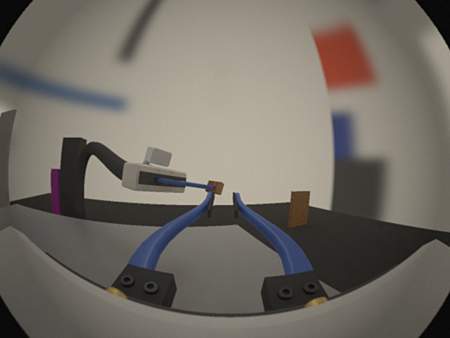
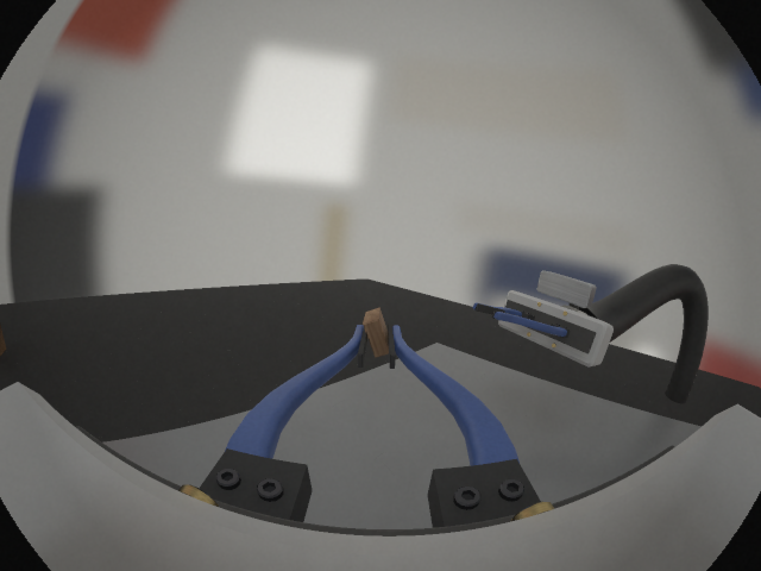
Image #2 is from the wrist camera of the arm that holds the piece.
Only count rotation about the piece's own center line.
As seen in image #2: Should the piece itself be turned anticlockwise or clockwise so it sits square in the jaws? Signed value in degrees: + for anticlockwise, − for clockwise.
-20

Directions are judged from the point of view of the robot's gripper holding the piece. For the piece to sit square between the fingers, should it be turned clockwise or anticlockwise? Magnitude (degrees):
clockwise, 20 degrees

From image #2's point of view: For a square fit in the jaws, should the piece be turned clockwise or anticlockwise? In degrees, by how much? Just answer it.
clockwise, 20 degrees

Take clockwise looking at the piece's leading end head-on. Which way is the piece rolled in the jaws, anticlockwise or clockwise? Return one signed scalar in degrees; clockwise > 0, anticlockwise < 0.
20
